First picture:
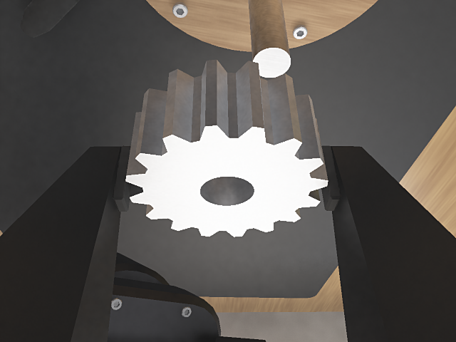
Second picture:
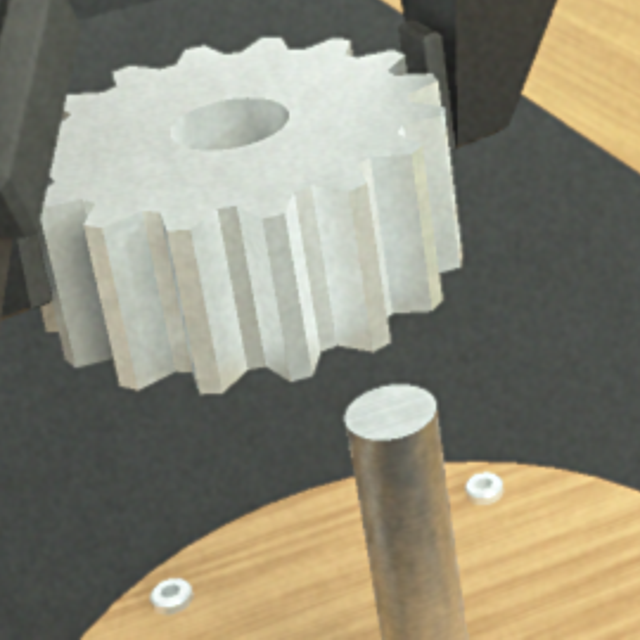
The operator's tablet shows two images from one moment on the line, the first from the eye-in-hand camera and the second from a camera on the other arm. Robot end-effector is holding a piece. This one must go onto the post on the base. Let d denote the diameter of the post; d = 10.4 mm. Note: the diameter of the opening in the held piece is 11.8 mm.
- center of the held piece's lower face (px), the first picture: [226, 130]
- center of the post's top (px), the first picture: [271, 63]
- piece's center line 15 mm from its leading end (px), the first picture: [226, 182]
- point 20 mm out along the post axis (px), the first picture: [277, 117]
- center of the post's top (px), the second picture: [390, 411]
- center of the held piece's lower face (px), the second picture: [257, 273]
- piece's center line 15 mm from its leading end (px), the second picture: [234, 145]
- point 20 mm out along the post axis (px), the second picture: [367, 261]
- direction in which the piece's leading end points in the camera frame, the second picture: [0.07, 0.91, 0.42]
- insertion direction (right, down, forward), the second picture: [0.07, 0.90, 0.42]
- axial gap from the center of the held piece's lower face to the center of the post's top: 24.0 mm
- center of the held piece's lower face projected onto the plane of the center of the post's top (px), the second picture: [291, 459]
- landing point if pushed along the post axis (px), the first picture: [225, 63]
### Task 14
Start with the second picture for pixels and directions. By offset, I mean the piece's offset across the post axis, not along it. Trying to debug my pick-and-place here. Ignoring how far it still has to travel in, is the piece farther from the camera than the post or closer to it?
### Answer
Closer
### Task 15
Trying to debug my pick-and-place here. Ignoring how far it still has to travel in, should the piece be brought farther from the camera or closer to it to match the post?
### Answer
Farther
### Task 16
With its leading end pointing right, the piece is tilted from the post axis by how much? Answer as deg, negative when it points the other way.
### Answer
0
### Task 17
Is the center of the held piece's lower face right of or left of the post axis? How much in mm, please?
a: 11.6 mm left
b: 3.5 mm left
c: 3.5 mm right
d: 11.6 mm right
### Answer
a
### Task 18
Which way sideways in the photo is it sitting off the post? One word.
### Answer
left
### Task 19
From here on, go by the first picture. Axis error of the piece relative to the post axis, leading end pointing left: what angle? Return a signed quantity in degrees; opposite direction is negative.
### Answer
0
